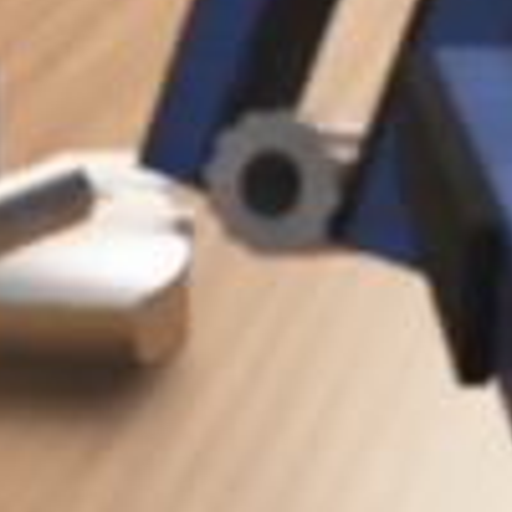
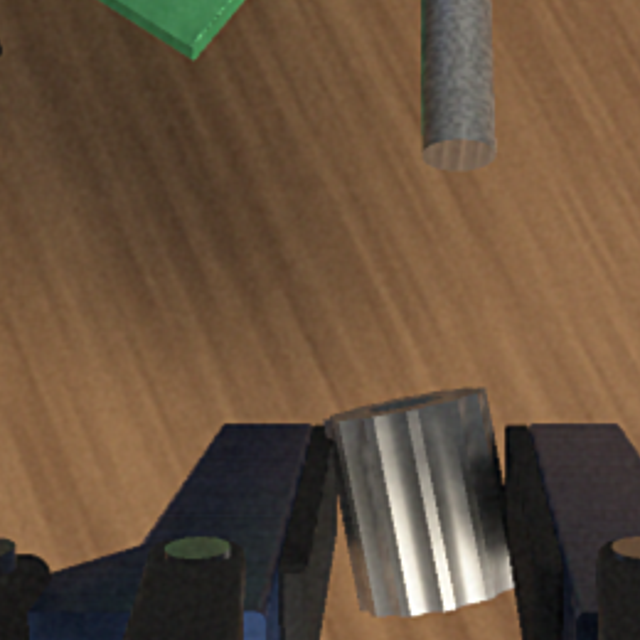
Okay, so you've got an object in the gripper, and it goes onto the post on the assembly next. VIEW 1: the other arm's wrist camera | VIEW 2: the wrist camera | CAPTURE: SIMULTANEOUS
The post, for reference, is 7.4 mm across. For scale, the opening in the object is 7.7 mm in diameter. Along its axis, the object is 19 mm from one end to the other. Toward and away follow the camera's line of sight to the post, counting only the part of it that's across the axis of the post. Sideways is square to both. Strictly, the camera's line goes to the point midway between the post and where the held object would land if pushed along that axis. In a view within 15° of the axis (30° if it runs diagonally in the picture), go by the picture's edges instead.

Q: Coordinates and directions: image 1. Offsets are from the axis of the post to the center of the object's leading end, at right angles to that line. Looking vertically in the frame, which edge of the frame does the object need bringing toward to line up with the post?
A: The top edge
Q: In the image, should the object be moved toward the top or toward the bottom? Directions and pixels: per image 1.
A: Top
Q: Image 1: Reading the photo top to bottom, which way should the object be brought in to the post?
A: Toward the top
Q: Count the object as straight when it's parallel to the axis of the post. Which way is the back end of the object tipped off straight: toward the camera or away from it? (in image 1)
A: The back end is tipped away from the camera.
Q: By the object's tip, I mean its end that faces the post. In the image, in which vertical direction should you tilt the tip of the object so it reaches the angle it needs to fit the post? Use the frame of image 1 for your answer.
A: Down
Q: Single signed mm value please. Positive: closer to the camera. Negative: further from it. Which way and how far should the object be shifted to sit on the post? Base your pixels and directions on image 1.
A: -1.9
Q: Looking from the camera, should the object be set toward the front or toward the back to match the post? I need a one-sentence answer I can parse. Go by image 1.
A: It should be set toward the back.
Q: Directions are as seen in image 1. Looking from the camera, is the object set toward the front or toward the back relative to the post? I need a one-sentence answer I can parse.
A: It is set toward the front.
